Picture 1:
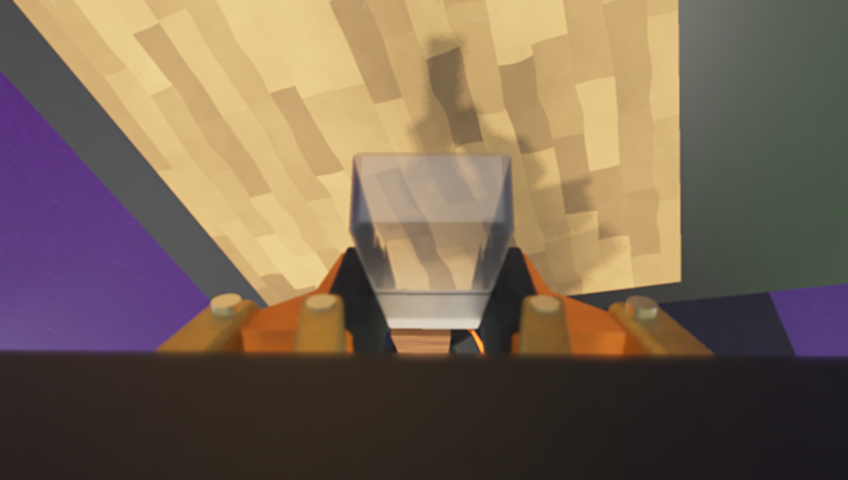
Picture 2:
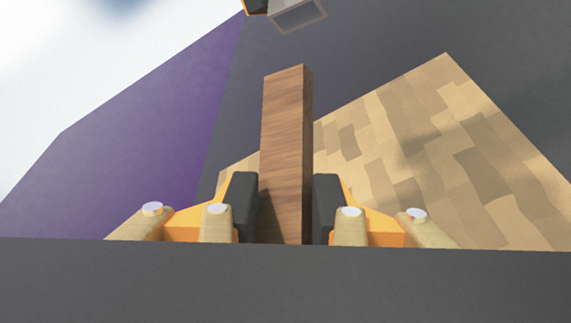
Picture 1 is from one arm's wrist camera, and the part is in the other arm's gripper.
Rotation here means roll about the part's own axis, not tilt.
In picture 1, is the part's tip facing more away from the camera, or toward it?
Toward
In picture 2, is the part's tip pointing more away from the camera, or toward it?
Away
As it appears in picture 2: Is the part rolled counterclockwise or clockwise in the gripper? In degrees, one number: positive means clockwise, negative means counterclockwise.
-31.9
